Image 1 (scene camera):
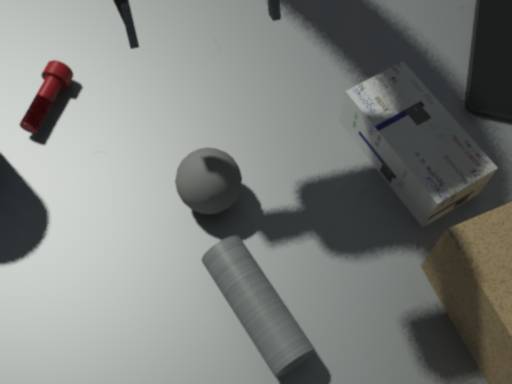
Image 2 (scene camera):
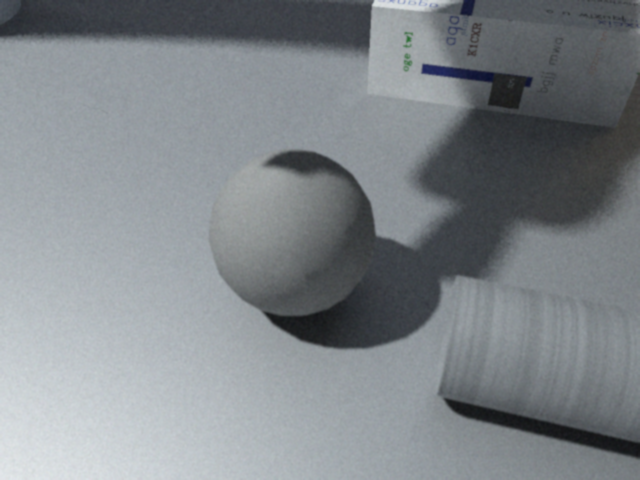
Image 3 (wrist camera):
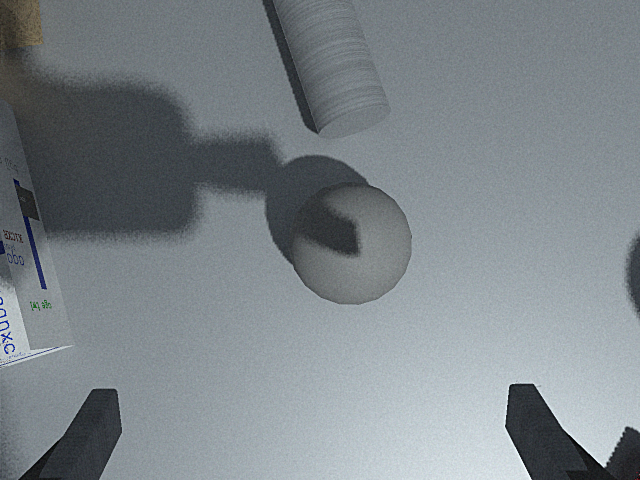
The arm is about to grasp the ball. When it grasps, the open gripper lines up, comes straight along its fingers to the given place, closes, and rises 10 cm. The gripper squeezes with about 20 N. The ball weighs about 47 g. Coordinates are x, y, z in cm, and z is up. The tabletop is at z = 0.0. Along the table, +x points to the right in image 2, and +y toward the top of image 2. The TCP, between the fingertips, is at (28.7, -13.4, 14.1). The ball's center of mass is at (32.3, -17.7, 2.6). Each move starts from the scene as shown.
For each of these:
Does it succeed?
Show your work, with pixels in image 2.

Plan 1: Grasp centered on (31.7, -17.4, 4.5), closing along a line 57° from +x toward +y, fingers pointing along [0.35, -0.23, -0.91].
Open fingertips: (163, 281) and (348, 113)
Their height above the table: 4.5 cm
Way in: clear.
The fingers overlap it by 0.8 cm from their tips.
They meet a corner or a slope.
That's too steep for friction to hold.
Answer: No.

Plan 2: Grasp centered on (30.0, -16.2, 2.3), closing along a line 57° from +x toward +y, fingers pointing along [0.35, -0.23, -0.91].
Open fingertips: (131, 299) and (304, 145)
Their height above the table: 2.3 cm
Way in: clear.
The fingers overlap it by 0.8 cm from their tips.
They only catch its edge, so the first finger pushes it aside.
Answer: No.
